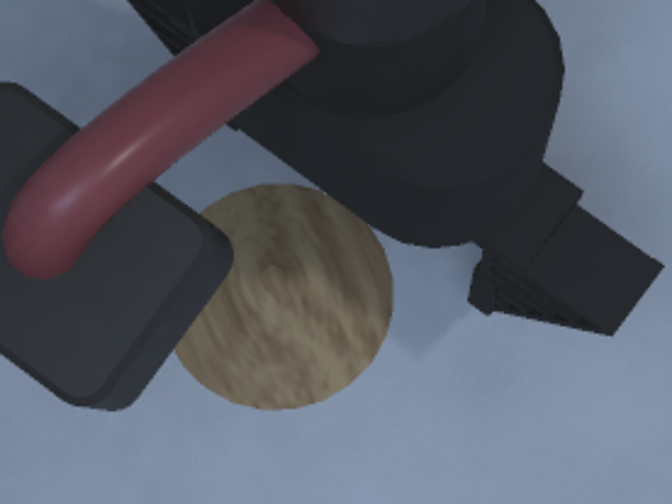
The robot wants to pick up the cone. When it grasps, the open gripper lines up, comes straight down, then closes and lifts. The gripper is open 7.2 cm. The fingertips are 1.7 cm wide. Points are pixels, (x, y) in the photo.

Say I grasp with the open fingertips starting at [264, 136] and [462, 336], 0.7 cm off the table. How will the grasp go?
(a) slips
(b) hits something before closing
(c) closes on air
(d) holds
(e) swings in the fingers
a
